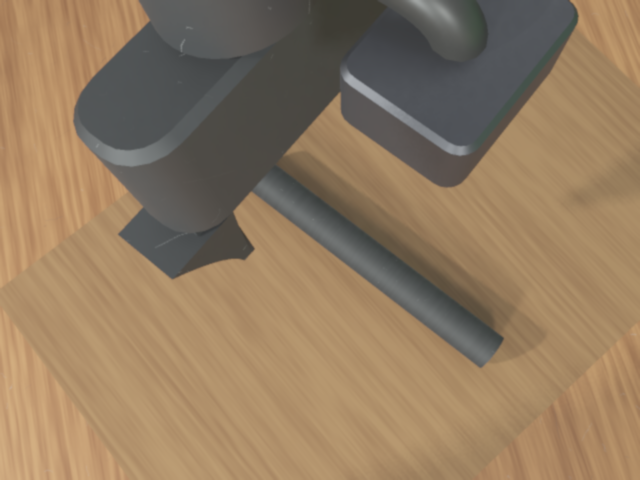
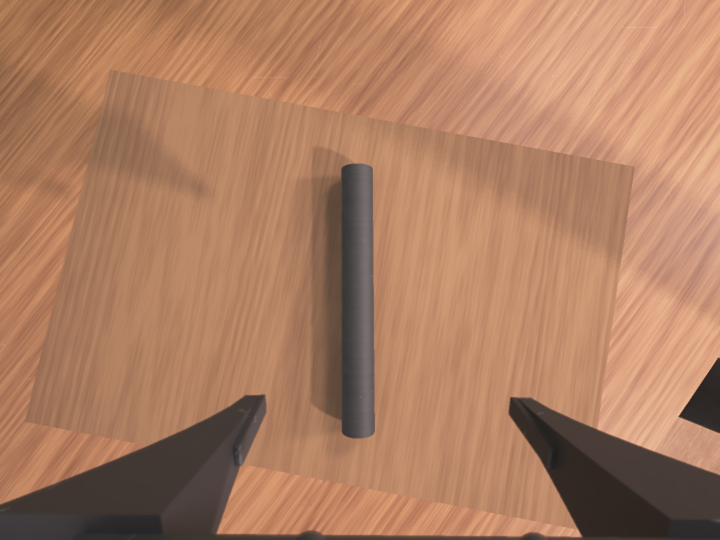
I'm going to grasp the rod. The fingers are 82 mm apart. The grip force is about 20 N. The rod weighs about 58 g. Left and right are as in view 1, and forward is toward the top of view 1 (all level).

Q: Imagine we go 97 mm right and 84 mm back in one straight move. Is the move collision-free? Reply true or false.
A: true
